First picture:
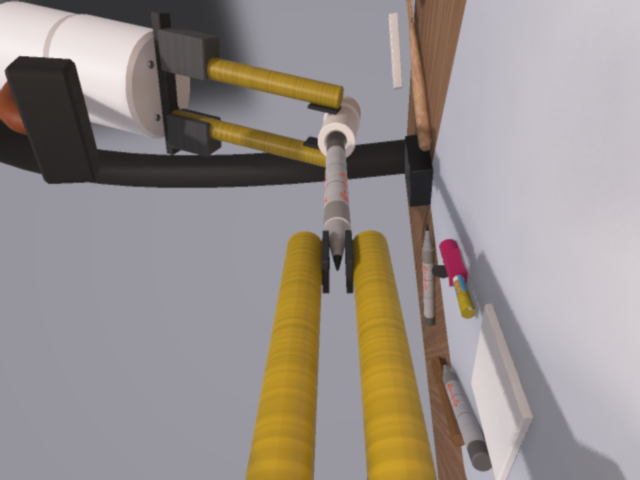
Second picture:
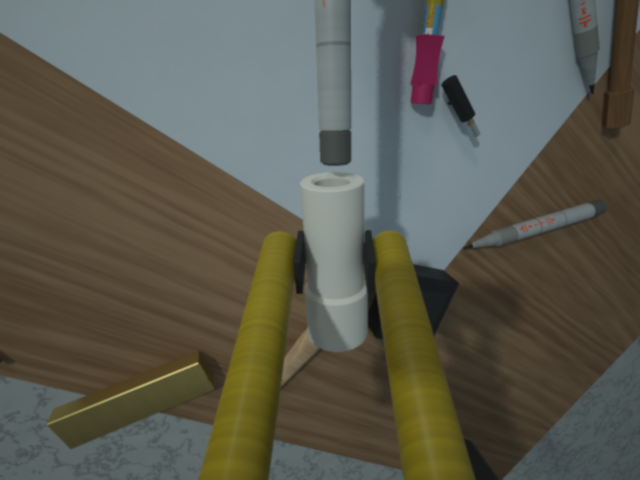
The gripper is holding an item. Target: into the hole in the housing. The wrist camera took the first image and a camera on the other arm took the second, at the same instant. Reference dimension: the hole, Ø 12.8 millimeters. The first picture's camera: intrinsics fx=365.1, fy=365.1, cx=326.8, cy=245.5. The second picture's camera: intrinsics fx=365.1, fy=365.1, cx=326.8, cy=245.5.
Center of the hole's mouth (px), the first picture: (336, 142)
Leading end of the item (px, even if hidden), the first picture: (335, 147)
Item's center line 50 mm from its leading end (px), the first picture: (336, 185)
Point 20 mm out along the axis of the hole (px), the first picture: (333, 153)
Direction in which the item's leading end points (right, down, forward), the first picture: [0.01, -0.58, 0.82]
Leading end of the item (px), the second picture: (335, 163)
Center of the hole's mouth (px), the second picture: (332, 180)
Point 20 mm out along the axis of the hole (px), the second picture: (329, 121)
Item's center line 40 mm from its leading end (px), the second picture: (333, 31)
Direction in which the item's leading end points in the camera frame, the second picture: [0.03, 0.93, 0.37]
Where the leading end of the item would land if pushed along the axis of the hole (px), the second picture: (336, 180)
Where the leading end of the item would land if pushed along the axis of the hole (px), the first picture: (336, 144)
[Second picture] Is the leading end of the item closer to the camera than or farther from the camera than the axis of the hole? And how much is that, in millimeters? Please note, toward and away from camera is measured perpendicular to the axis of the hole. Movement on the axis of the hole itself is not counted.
Farther, 0.3 mm
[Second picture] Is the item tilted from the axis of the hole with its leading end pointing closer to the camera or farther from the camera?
Closer
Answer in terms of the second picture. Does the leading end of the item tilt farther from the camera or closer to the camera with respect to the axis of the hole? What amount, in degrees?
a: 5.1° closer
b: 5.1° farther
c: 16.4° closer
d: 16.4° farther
a
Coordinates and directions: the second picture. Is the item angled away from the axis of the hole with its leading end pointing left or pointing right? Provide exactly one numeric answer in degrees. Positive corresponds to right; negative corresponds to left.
-0.7
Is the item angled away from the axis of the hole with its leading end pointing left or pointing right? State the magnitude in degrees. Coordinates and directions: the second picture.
Left, 0.7°
